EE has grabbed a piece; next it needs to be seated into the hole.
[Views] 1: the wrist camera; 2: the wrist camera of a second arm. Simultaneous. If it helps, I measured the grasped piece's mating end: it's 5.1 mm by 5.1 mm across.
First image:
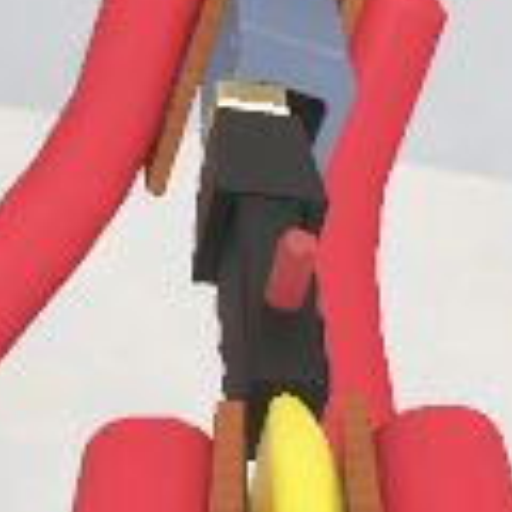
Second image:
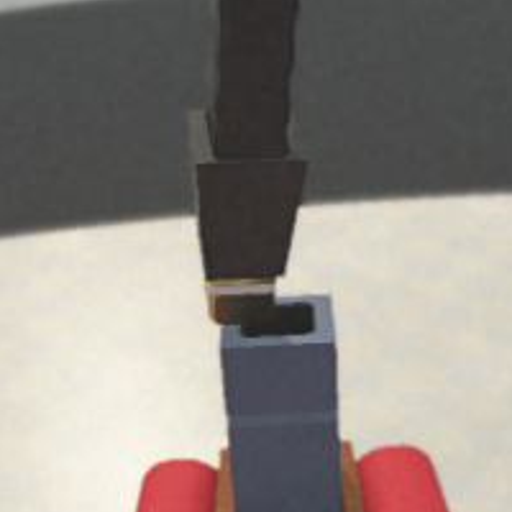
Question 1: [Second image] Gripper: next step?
Swing the piece's rear end 6 degrees to the left and 12 degrees further from the camera, pivoting on its tip. Twist it 8 degrees clockwise, as seen from its rear end. Shift the piece 0.31 cm to the right and 0.11 cm nearer to the camera. Then slide it straight in.
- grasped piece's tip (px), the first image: (244, 105)
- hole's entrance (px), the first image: (279, 125)
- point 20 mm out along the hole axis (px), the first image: (295, 249)
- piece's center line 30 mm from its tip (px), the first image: (277, 397)
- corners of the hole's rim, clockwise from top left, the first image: (256, 81), (327, 103), (301, 168), (231, 147)
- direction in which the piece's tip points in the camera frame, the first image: [-0.13, -0.75, 0.65]
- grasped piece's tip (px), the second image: (238, 307)
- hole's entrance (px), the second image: (277, 319)
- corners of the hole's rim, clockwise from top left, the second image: (243, 306), (311, 303), (313, 333), (241, 336)
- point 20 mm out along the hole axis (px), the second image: (263, 70)
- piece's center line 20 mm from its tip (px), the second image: (248, 77)
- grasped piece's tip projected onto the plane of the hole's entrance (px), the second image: (238, 316)
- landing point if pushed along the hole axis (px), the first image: (243, 101)
